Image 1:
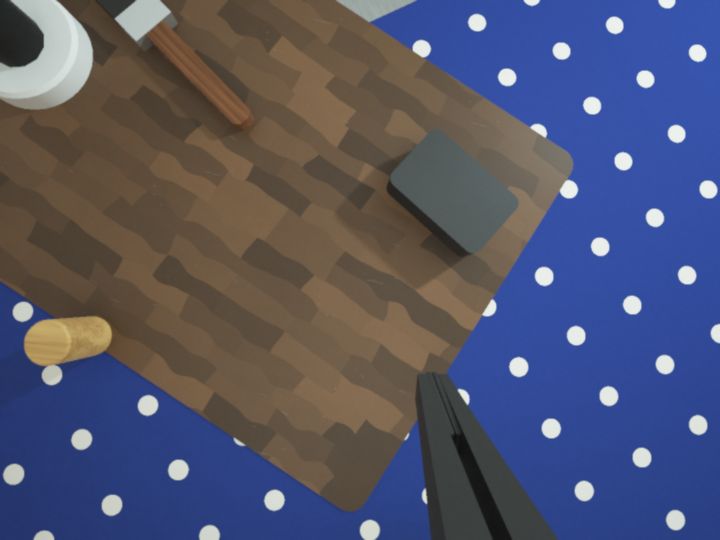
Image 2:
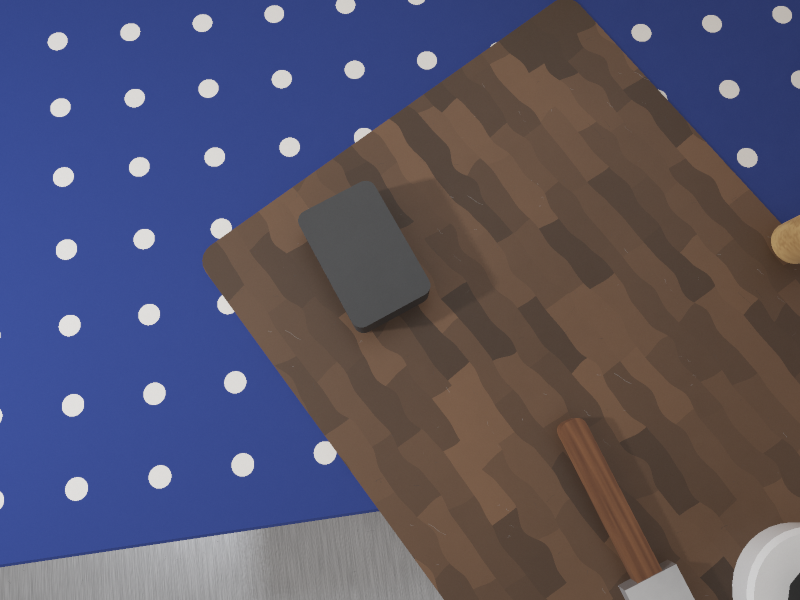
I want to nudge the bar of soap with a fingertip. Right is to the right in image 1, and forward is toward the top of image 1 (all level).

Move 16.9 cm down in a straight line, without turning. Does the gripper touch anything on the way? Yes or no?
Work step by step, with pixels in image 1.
Path of the gripper's tip: (430, 384) to (380, 332)
Height above the table: 19.0 cm to 2.1 cm
Nothing is in the way.
Answer: No
